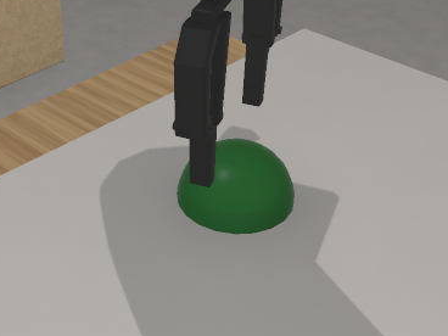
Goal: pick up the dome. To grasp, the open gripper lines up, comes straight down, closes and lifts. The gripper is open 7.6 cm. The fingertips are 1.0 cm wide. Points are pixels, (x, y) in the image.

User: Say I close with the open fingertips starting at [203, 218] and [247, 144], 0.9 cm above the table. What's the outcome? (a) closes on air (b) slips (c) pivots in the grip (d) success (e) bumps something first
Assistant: d
